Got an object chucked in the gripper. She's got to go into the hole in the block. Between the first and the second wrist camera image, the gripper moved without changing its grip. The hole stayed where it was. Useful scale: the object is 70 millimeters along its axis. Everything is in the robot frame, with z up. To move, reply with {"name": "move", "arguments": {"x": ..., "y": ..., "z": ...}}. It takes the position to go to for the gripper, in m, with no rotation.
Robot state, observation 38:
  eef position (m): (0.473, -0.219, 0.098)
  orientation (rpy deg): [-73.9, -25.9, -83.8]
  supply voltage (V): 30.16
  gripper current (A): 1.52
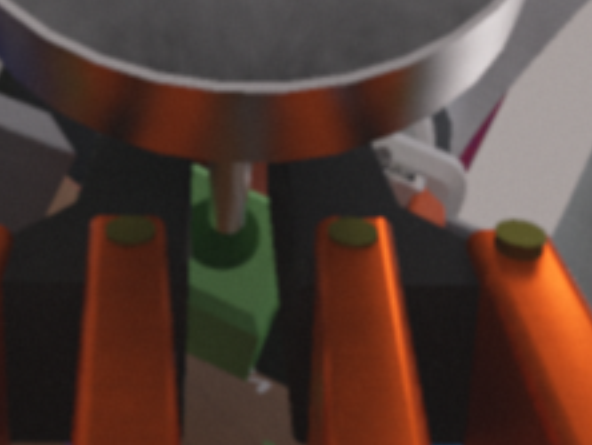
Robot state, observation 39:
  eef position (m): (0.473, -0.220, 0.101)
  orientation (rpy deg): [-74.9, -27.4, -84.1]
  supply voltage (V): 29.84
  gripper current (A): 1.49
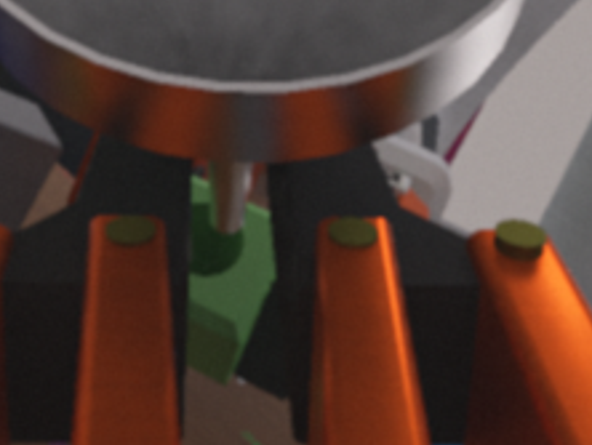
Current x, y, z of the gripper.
(0.473, -0.220, 0.101)
